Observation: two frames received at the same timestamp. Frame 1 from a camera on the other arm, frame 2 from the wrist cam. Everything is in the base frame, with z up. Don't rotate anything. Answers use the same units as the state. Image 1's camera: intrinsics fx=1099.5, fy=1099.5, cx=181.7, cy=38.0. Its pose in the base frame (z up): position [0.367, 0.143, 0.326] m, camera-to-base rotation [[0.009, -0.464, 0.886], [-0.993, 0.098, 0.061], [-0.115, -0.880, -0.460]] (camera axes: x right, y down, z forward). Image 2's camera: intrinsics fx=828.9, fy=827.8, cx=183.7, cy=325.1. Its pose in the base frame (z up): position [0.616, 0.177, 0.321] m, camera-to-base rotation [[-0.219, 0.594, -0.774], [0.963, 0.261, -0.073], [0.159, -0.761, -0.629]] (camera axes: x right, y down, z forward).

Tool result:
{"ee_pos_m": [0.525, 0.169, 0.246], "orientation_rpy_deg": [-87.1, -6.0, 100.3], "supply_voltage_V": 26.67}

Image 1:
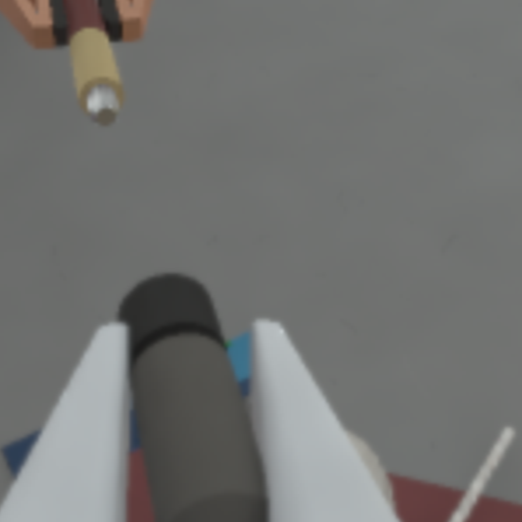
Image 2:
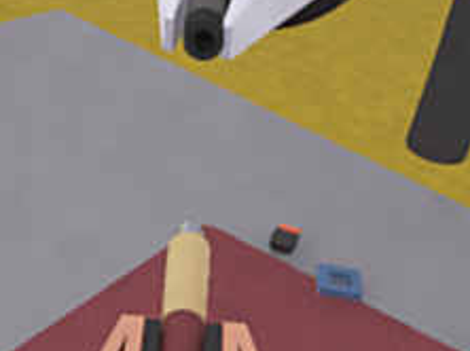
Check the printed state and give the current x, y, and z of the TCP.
[0.525, 0.169, 0.246]
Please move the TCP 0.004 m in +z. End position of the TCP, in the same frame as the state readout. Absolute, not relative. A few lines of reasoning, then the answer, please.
Now at [0.525, 0.169, 0.246]
Move by [0.000, 0.000, 0.004]
x: 0.525 + 0.000 = 0.525
y: 0.169 + 0.000 = 0.169
z: 0.246 + 0.004 = 0.250
=> [0.525, 0.169, 0.250]
